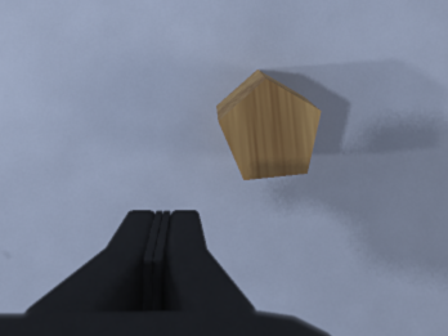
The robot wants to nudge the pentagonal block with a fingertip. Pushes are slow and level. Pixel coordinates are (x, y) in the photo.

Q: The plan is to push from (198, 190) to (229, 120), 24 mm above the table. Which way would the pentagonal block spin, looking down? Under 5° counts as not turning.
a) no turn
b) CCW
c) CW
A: c
